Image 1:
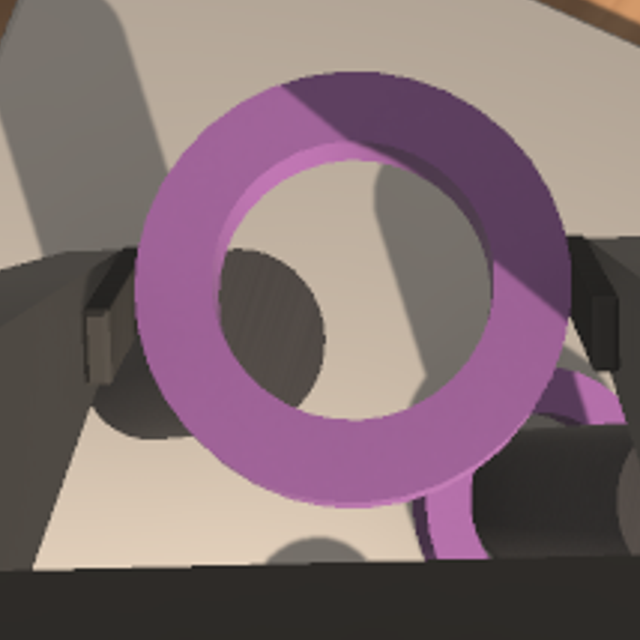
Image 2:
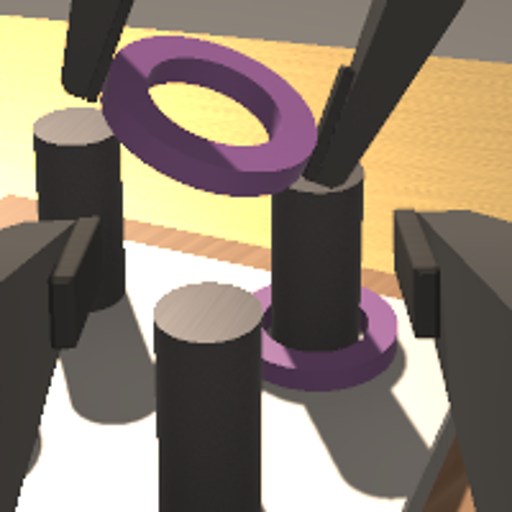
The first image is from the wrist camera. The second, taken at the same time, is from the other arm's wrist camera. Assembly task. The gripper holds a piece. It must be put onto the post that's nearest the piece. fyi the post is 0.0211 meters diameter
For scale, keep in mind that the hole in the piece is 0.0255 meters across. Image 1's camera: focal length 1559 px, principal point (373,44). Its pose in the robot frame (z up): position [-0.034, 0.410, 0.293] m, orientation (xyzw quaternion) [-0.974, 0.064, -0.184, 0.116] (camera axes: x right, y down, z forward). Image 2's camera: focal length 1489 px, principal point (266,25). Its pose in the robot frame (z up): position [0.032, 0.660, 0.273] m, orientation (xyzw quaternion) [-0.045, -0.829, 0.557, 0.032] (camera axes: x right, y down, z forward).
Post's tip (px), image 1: (239,338)
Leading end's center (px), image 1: (354,290)
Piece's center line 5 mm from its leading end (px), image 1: (353,278)
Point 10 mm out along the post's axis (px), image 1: (263,331)
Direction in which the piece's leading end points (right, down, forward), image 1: [0.01, 0.37, 0.93]
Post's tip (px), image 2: (207,311)
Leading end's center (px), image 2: (204,126)
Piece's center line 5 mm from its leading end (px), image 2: (213,104)
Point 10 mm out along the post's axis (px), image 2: (207,266)
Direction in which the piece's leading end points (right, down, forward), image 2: [-0.35, 0.81, 0.47]
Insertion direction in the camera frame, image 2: [0.00, 0.93, 0.38]
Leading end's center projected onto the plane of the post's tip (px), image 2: (206,315)
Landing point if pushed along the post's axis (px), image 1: (240,327)
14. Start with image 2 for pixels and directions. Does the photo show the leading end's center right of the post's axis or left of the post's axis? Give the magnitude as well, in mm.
Left, 0.2 mm
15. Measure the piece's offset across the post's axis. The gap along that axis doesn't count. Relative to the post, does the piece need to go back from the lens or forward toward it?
Back from the lens, 1.3 mm.
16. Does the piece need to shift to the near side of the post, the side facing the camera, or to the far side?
far
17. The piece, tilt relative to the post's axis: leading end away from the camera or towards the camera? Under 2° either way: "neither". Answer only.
Away
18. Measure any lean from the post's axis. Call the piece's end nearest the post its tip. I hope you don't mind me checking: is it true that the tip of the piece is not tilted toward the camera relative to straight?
Yes
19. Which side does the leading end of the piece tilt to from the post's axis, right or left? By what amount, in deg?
Left, 20°
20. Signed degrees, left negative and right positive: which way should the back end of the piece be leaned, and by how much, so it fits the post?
-20°
